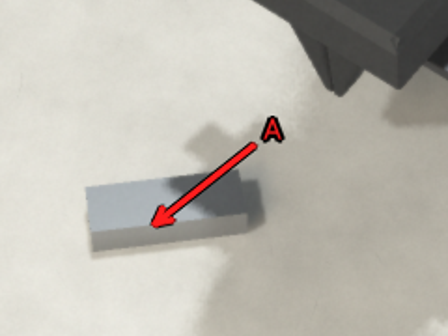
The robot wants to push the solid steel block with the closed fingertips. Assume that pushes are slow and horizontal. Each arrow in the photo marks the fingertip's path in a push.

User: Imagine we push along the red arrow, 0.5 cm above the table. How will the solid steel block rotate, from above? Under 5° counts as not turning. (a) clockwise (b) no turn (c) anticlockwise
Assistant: a
